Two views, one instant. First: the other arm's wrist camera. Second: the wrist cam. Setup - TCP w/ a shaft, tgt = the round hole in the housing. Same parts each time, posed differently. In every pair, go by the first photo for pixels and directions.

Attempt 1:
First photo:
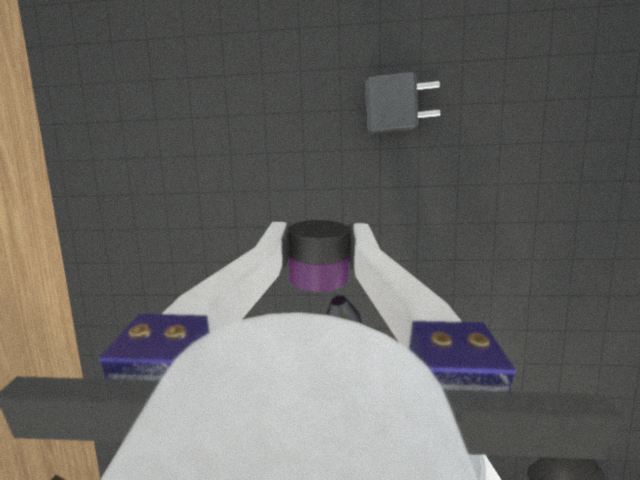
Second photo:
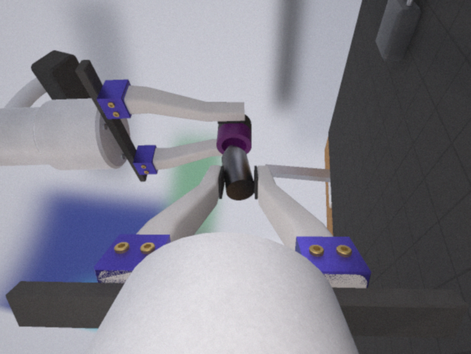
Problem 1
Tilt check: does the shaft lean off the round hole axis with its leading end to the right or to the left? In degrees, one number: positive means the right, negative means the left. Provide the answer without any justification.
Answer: -11.1

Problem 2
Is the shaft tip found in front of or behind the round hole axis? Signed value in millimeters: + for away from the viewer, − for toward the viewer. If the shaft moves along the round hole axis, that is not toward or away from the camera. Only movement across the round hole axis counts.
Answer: -0.5
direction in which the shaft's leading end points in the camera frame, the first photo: [-0.19, -0.86, -0.48]

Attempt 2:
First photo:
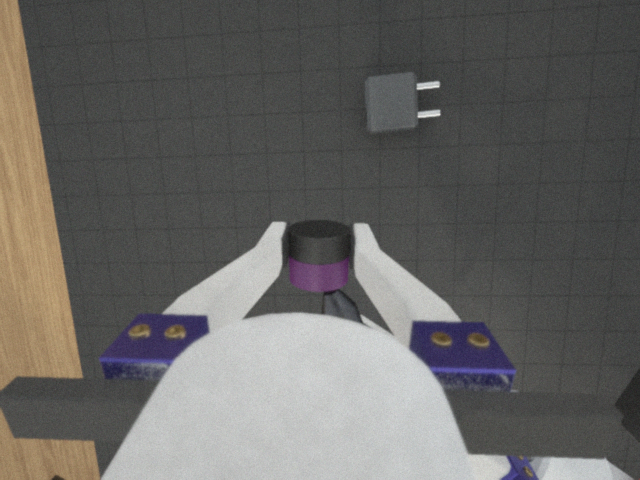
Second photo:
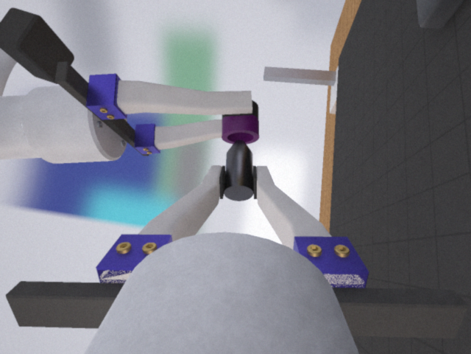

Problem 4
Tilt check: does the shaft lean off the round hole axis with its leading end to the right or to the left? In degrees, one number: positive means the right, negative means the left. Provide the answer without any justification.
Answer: -21.3

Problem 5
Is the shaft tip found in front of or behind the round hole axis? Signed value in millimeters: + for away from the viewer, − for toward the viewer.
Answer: -0.4
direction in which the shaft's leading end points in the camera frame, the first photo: [-0.35, -0.89, -0.29]

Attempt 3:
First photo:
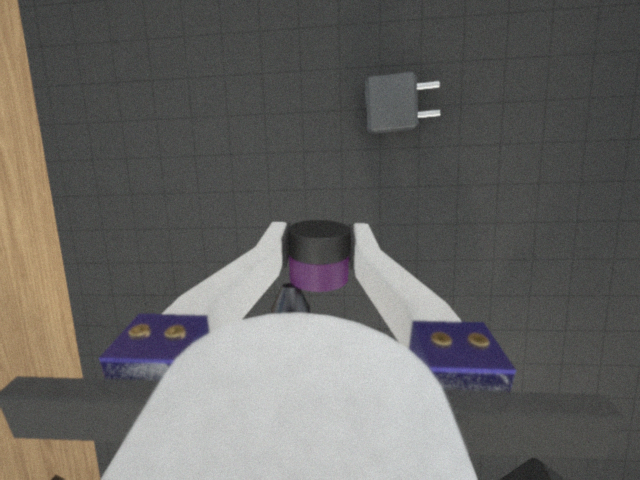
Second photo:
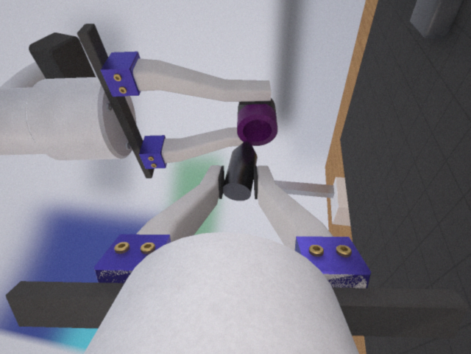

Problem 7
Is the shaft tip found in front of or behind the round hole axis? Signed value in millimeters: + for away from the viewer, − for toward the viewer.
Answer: -5.9
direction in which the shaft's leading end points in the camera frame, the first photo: [0.01, -0.98, -0.19]
